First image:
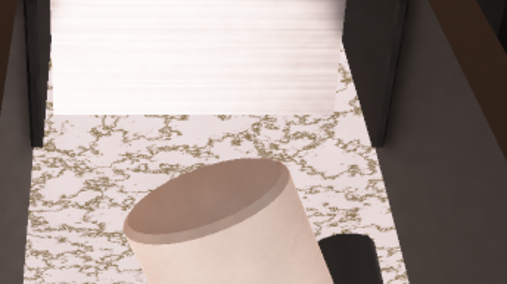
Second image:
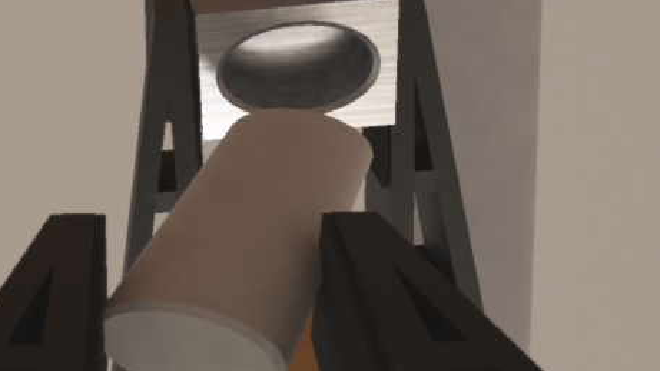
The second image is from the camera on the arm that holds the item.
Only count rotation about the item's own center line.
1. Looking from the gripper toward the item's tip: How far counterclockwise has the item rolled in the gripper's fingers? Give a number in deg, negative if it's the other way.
0

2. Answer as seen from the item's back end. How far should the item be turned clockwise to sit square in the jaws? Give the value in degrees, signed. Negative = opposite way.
0
